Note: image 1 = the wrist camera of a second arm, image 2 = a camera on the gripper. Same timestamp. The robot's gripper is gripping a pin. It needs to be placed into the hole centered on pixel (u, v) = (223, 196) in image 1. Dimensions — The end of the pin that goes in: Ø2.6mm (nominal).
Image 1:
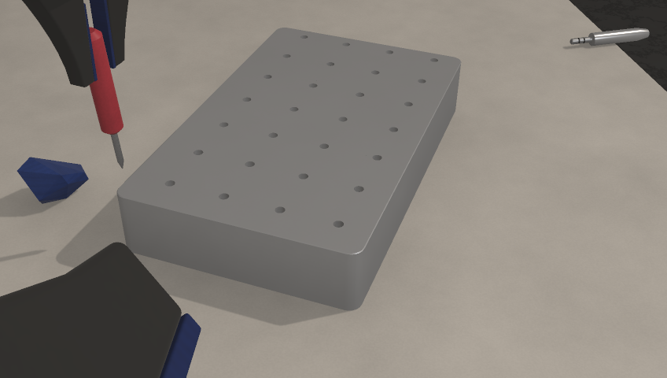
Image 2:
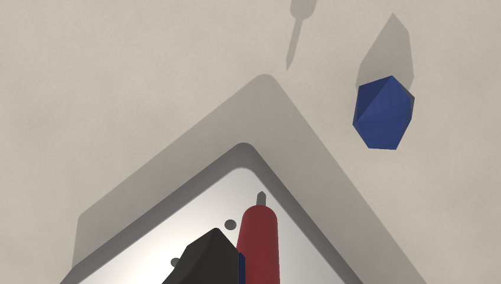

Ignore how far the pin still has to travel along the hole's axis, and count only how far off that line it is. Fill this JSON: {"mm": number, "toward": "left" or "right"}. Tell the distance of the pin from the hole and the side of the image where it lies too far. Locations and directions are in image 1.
{"mm": 37.4, "toward": "left"}

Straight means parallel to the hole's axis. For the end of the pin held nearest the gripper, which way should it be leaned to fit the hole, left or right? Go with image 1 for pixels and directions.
right

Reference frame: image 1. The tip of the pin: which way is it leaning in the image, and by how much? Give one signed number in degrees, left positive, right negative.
-3°

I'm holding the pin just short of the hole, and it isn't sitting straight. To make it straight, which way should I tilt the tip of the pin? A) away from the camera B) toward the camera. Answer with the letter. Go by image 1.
B

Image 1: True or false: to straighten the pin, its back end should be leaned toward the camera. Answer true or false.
false

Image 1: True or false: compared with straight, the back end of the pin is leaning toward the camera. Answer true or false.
true

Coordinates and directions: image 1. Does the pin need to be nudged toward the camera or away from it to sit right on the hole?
Toward it

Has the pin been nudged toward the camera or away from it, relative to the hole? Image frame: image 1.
Away from it

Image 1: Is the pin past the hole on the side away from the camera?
Yes
